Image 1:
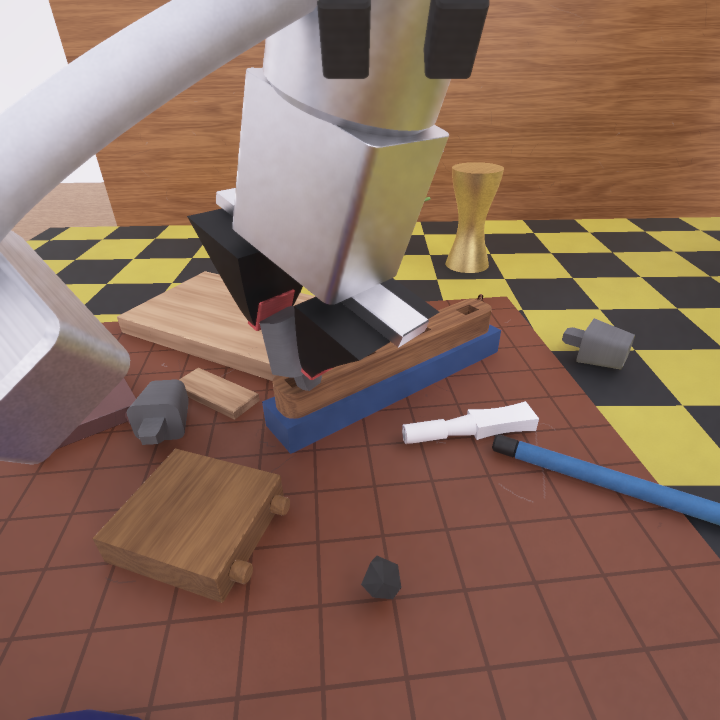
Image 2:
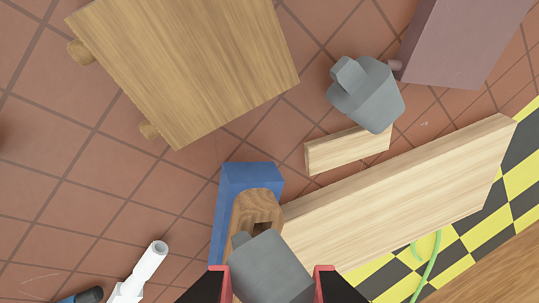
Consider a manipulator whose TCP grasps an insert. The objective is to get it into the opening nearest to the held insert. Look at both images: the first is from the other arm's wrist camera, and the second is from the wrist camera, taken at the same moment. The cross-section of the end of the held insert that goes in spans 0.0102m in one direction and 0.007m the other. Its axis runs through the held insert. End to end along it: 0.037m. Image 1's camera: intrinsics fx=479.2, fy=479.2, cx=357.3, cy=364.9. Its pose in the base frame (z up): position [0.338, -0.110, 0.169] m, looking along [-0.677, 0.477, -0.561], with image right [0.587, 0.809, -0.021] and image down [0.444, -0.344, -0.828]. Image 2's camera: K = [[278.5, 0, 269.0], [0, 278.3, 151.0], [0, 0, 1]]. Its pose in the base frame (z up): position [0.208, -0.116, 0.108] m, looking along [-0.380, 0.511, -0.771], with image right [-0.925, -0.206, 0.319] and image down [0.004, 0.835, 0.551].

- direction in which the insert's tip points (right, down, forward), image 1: [0.30, 0.87, 0.39]
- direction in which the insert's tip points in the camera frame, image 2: [-0.61, -0.42, 0.68]
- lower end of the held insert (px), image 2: x=236, y=239
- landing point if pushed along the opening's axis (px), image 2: x=235, y=235
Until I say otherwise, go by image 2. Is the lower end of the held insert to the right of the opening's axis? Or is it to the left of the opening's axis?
left
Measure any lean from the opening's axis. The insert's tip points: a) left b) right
a
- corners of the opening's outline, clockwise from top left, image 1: x=283, y=379, x=304, y=371, x=313, y=379, x=292, y=387
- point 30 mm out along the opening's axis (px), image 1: x=292, y=325
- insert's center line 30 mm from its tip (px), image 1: x=289, y=328
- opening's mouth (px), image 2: x=261, y=231
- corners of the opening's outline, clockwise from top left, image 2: x=254, y=223, x=272, y=221, x=267, y=239, x=249, y=241
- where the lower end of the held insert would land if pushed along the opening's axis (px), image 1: x=311, y=389
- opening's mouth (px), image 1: x=298, y=379
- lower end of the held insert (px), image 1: x=311, y=386
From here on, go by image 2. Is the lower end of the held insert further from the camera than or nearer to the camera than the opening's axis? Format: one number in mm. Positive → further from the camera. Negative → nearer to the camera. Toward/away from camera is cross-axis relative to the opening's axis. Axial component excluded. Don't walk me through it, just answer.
-3
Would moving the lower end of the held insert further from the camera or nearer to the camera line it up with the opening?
further
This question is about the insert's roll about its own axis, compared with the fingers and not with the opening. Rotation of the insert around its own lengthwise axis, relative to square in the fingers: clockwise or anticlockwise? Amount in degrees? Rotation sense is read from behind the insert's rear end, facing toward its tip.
anticlockwise, 2°
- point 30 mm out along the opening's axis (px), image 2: x=286, y=297
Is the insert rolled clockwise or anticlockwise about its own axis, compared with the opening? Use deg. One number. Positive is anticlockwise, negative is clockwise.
13
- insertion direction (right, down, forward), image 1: [0.02, 0.83, 0.56]
